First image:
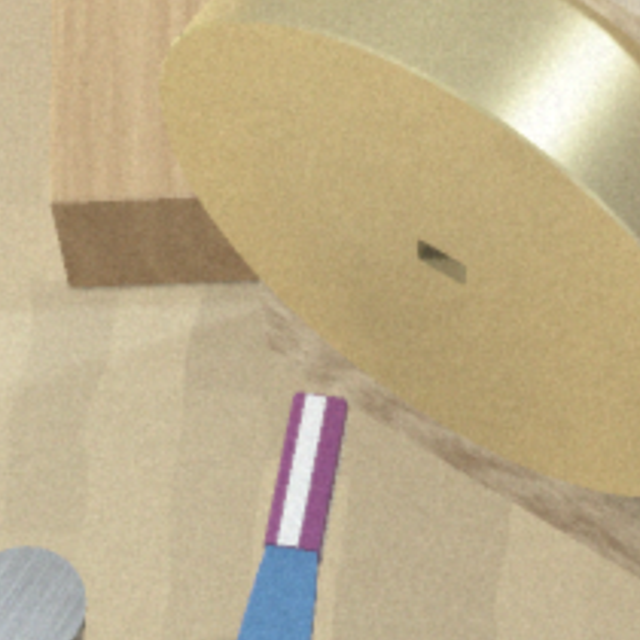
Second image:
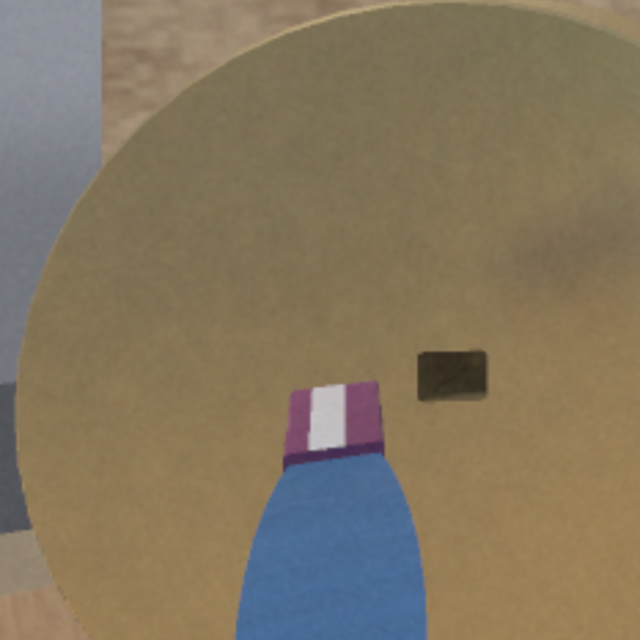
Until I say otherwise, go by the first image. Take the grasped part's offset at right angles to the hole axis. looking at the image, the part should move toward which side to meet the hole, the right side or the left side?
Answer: the right side
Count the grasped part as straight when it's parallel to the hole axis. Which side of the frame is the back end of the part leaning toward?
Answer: Right
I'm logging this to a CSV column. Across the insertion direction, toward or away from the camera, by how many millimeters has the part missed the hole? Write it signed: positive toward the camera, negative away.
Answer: 3.6
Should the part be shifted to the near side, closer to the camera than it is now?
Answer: No
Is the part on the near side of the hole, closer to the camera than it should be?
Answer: Yes
